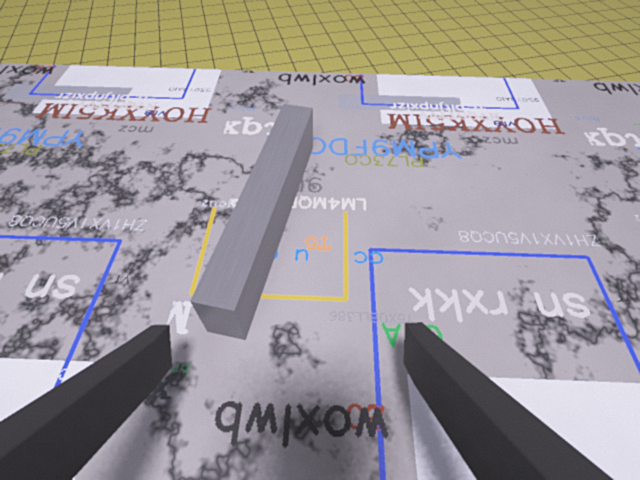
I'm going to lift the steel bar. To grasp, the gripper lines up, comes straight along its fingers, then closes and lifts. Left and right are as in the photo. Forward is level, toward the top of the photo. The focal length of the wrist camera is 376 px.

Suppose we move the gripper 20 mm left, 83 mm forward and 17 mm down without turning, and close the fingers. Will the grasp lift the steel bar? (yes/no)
yes

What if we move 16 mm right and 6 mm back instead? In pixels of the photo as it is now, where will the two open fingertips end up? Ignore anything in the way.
[209, 360] and [447, 358]

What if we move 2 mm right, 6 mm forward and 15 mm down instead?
[189, 346] and [400, 343]
